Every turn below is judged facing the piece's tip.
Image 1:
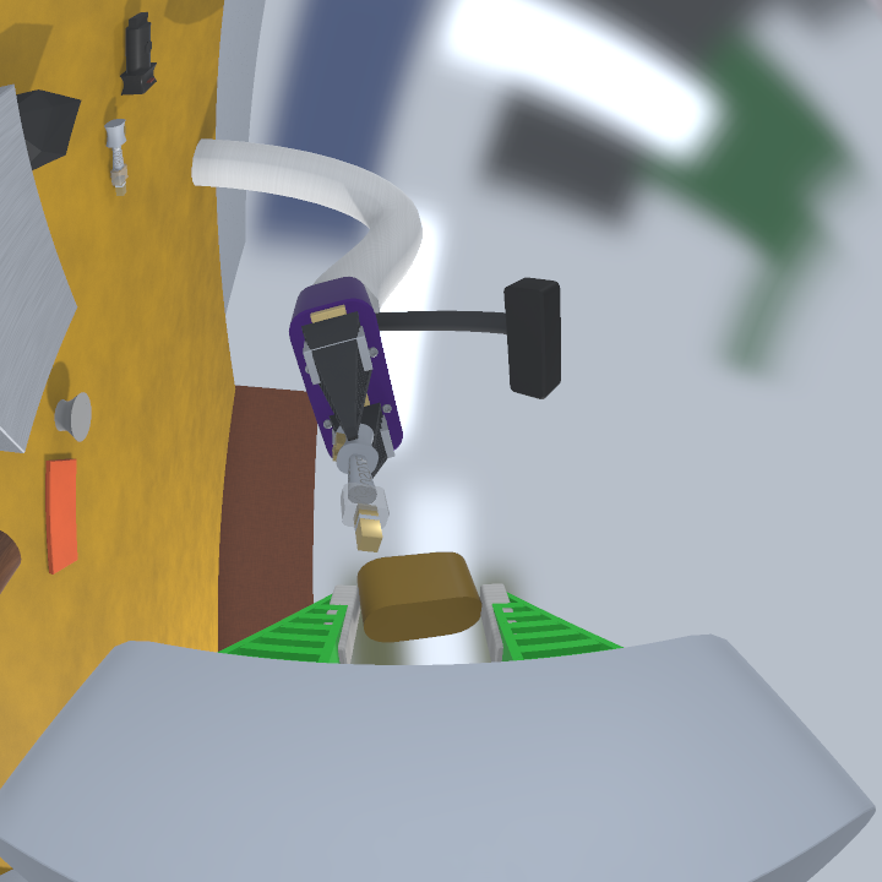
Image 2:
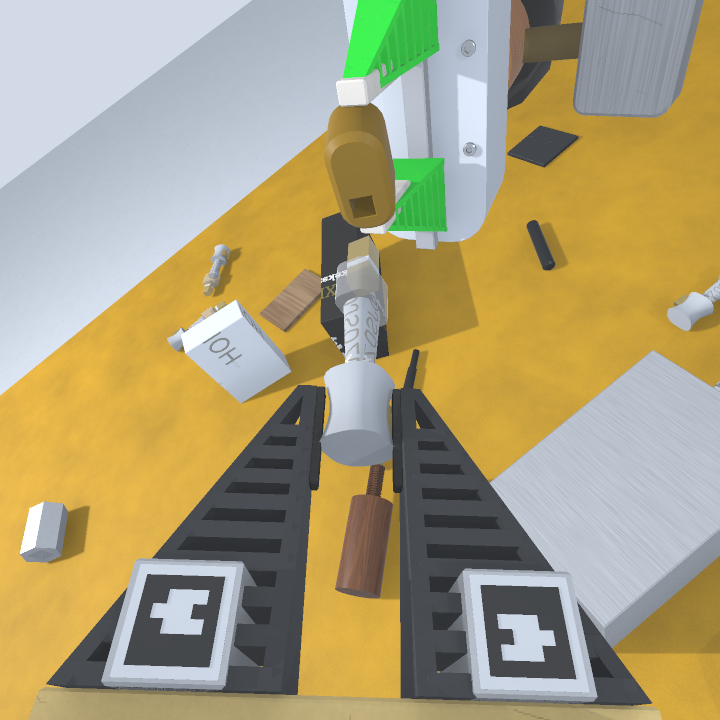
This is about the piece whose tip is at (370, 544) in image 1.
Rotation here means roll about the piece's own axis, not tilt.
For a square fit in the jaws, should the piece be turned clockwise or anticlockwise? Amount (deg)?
29 degrees anticlockwise

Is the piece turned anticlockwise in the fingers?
no
